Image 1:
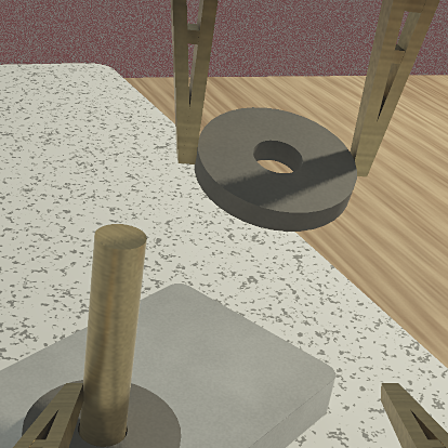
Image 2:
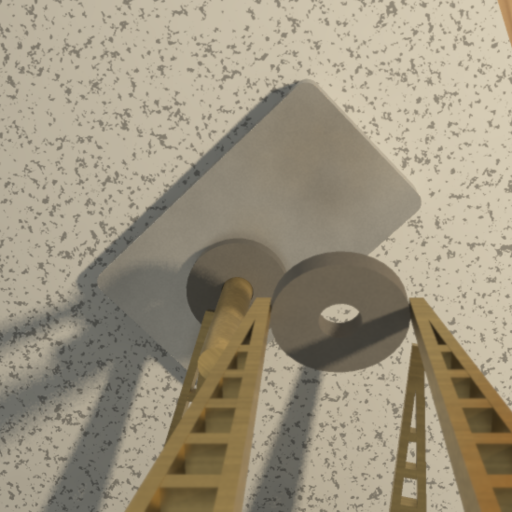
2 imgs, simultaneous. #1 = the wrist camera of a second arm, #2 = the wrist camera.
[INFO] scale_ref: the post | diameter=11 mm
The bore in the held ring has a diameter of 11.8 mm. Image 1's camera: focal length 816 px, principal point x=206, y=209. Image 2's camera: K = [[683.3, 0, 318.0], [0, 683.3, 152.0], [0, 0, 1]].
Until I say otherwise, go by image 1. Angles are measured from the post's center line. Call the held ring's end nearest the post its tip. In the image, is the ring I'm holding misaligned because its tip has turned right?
No
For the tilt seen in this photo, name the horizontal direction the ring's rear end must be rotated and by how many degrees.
Left, 4°
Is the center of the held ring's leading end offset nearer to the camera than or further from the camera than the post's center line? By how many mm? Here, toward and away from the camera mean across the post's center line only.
Further, 27.1 mm
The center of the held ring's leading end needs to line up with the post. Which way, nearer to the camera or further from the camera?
Nearer
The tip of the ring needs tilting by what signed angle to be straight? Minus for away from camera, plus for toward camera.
+16°
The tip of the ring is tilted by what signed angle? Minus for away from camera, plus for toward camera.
-16°
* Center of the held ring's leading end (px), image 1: x=272, y=176
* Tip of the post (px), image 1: x=120, y=236
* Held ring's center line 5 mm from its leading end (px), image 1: x=277, y=159
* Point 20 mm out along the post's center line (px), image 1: x=129, y=148
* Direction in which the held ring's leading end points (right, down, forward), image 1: [-0.17, 0.72, 0.67]
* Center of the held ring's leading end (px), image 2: x=339, y=306
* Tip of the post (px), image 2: x=216, y=365
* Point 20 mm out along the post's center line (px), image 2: x=205, y=403
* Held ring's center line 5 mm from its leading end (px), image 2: x=340, y=318
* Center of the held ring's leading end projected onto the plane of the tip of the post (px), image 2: x=338, y=296
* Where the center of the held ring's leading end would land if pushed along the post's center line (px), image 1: x=267, y=201
